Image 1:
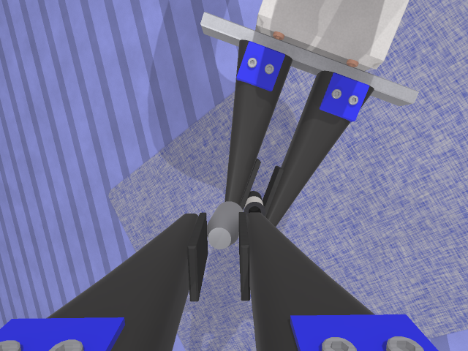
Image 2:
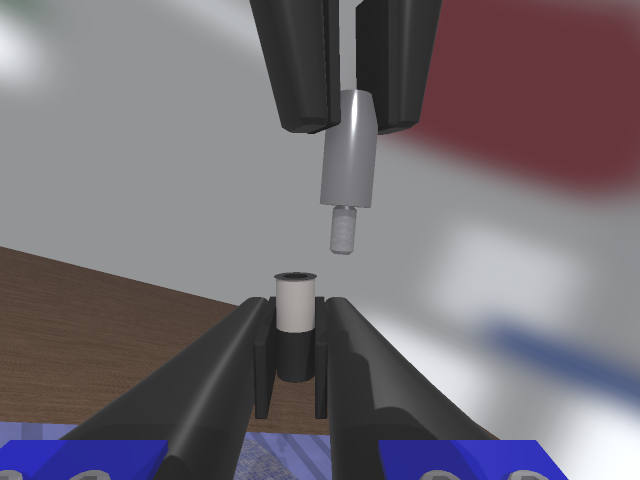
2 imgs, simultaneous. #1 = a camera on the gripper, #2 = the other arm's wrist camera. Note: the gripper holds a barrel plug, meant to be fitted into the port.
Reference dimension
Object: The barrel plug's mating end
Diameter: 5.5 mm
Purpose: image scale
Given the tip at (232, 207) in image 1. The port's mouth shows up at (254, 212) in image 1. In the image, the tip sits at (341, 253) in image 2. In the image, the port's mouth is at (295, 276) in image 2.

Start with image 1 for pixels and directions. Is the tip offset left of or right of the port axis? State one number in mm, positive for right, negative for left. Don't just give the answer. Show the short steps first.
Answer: Tip at (232, 207), port at (254, 212)
Gap along the axis ≈ 5.3 mm
Pushed straight in, it lands at (233, 204)
Its miss has a component of 21.6 px left
Scale that way ≈ 2.19 px/mm
Offset = 21.6 / 2.19 = 9.9 mm
=> -9.9

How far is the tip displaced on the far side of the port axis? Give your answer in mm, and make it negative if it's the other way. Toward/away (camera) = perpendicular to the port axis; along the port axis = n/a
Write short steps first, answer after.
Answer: Image 1: tip at (232, 207), port at (254, 212)
Image 2: tip at (341, 253), port at (295, 276)
Let g be the gap along the axis, d the offset away from image 1's camera, and s the offset to the right in image 1
s ≈ -9.9 mm
In image 1 it looks -3.1 mm out along the axis: 0.29 g + 0.95 d + 0.11 s = -3.1
In image 2 it looks 5.1 mm out along the axis: 0.98 g + 0.18 d - 0.06 s = 5.1
Solving: g = 5.3 mm, d = -3.7 mm
=> -3.7

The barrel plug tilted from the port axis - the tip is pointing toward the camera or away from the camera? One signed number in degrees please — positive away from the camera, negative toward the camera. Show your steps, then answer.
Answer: Tip at (232, 207)
30 mm back along its center line: (222, 232)
If it were straight, that would be at (229, 231)
The difference has a component of 0.6 px away from the camera
At about 2.75 px/mm, that's 0.6 / 2.75 = 0.2 mm
Its tail end leans asin(0.2 / 30) = 0° that way
=> 0
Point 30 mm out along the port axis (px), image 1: (257, 236)
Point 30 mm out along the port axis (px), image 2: (294, 144)
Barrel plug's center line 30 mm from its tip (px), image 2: (352, 120)
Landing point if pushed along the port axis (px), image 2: (341, 276)

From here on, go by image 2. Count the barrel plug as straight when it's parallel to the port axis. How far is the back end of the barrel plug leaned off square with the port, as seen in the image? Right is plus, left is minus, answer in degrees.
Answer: 4°

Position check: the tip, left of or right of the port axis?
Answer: Right

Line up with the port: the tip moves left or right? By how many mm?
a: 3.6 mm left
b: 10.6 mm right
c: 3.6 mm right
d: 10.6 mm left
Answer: d
